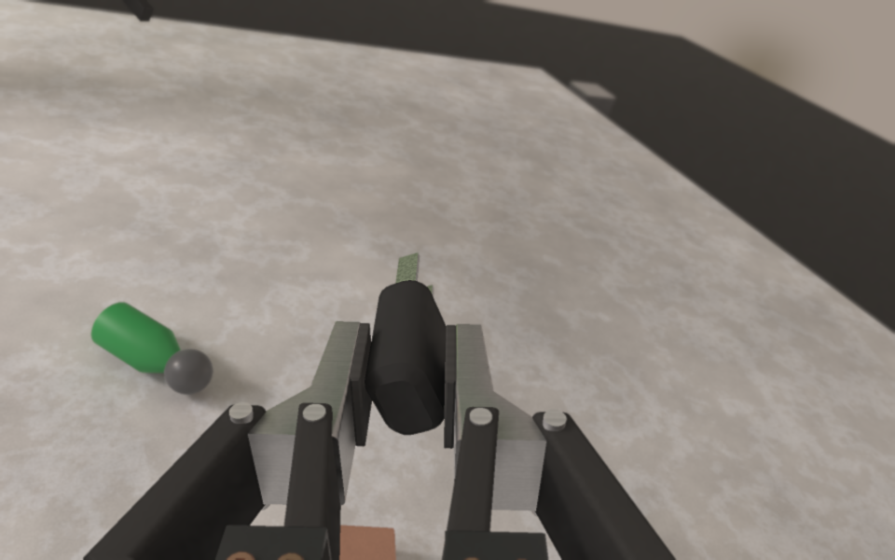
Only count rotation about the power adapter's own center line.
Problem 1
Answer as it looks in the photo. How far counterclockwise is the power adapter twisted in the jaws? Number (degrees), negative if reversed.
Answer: +20
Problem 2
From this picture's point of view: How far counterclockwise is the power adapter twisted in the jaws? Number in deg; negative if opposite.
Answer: +20
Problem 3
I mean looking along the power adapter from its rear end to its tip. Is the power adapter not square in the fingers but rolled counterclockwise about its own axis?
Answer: Yes
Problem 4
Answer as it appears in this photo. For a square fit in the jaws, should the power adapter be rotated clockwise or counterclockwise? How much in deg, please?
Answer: 20 degrees clockwise
